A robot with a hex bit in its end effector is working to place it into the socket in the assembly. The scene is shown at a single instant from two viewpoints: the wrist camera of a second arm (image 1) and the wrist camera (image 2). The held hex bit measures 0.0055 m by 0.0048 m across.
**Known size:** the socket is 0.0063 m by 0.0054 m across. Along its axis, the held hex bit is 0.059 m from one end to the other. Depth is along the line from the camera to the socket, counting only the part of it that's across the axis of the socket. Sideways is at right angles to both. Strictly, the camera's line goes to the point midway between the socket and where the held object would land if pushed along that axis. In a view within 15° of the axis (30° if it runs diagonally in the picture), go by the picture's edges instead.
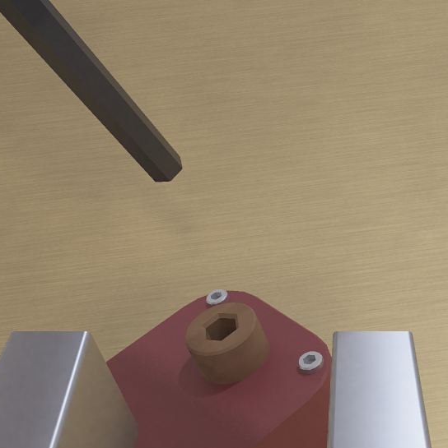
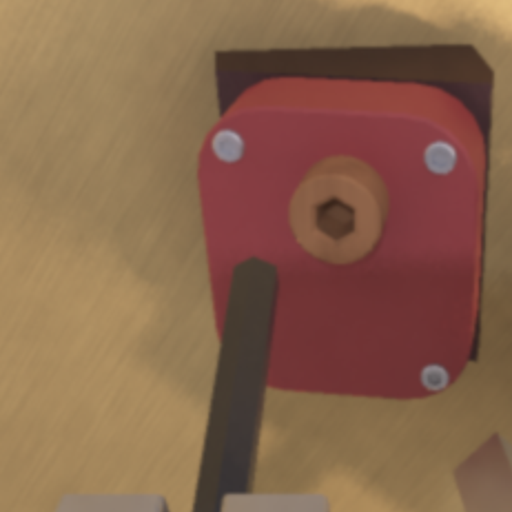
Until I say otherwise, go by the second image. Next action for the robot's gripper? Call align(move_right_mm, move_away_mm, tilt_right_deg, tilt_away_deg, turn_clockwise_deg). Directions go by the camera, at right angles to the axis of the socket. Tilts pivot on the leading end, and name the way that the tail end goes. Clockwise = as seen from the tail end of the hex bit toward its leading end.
align(5.5, 2.9, -13, -11, 0)
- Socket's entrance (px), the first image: (219, 326)
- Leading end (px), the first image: (169, 170)
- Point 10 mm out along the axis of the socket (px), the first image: (197, 283)
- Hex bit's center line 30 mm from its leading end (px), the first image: (35, 17)
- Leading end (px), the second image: (257, 273)
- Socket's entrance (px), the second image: (334, 221)
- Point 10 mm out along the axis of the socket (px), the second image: (320, 251)
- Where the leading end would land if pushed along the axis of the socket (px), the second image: (308, 183)
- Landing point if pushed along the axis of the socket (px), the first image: (232, 302)

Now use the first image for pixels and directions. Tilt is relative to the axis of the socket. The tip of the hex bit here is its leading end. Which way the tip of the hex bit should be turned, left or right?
It should be turned to the left.
